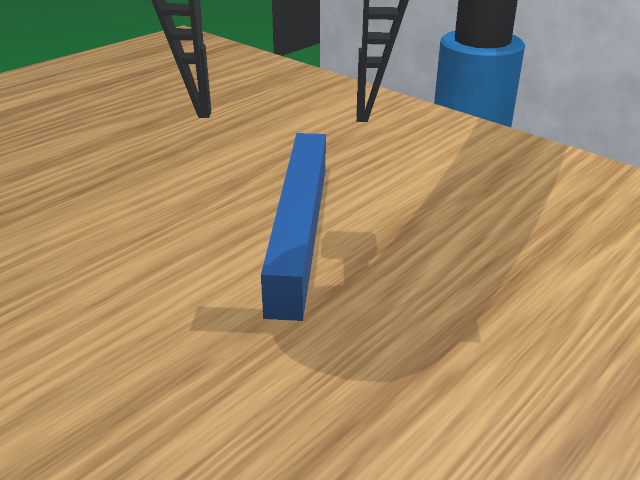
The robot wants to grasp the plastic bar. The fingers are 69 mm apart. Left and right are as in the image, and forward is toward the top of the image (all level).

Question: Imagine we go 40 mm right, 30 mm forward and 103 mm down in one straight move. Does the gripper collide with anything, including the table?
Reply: Yes
